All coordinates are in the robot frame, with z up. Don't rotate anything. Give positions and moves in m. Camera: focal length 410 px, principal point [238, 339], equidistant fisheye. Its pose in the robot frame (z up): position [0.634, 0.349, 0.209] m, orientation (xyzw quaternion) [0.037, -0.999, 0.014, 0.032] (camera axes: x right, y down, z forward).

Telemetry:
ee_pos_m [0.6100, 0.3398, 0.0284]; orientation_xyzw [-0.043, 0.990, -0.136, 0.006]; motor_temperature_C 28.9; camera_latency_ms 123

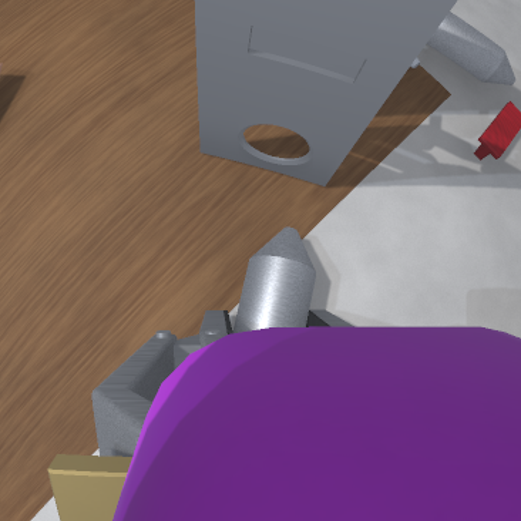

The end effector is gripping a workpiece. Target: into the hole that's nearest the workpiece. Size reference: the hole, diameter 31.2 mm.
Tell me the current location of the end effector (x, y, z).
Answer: [0.6100, 0.3398, 0.0284]
